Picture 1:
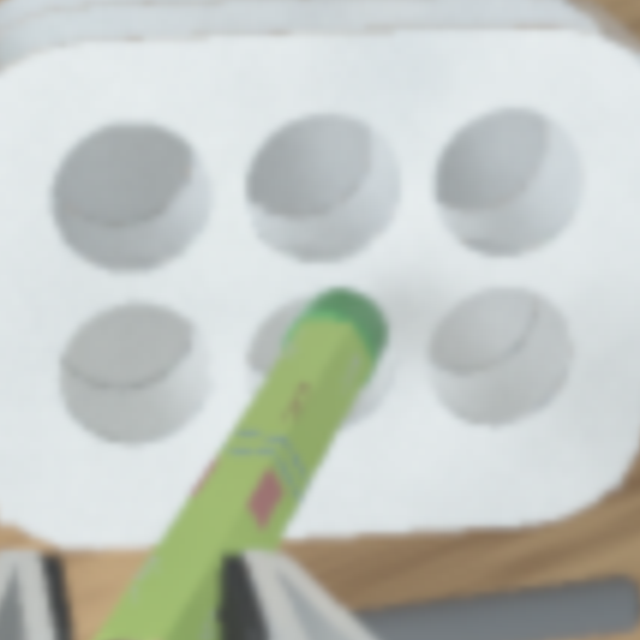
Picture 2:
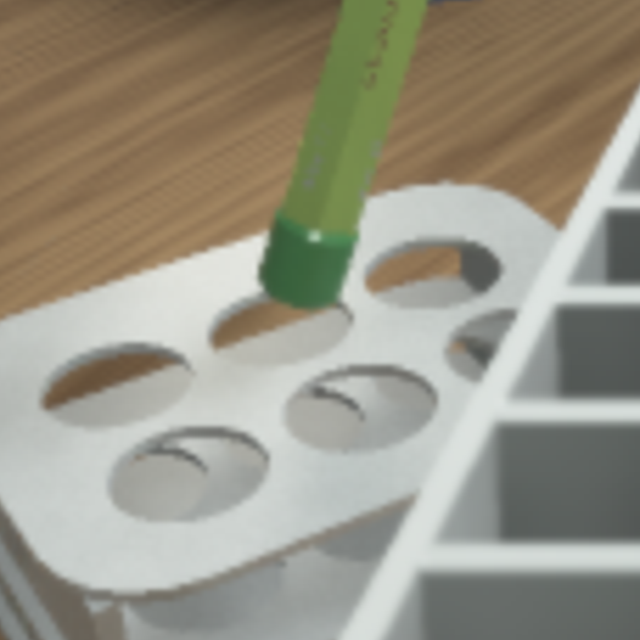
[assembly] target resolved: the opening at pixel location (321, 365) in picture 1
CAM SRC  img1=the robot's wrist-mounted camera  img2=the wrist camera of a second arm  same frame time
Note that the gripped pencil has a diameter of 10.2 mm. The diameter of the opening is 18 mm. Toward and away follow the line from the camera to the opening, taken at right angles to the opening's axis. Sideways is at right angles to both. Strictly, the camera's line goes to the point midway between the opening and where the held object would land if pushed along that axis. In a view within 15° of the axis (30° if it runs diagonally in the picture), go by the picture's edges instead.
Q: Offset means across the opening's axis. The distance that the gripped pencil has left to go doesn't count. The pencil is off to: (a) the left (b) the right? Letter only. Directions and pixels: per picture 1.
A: b

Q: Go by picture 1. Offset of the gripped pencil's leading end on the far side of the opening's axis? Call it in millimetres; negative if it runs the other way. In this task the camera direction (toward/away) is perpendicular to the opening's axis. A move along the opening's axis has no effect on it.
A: -7.5

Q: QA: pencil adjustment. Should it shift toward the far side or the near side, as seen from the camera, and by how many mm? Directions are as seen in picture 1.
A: Far side, 7.5 mm

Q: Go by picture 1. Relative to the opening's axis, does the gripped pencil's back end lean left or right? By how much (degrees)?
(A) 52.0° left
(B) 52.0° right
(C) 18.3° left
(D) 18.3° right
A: C

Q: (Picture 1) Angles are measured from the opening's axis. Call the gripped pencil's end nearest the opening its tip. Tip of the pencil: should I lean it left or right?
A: Left.

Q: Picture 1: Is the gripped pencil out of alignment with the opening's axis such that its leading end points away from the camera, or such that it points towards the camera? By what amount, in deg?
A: away, 12.6°
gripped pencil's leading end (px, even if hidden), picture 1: (345, 328)
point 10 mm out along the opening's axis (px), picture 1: (336, 401)
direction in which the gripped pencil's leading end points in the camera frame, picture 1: [0.37, -0.46, 0.81]
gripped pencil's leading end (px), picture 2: (296, 293)
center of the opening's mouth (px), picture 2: (280, 326)
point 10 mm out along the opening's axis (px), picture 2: (271, 257)
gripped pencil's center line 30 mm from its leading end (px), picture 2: (366, 63)
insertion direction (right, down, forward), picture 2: [0.03, 0.88, 0.47]
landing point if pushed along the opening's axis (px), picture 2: (304, 359)
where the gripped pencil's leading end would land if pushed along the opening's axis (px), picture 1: (329, 296)

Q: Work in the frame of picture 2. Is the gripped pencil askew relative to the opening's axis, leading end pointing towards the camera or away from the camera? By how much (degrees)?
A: towards, 4.8°

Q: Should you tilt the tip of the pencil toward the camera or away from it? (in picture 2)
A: away
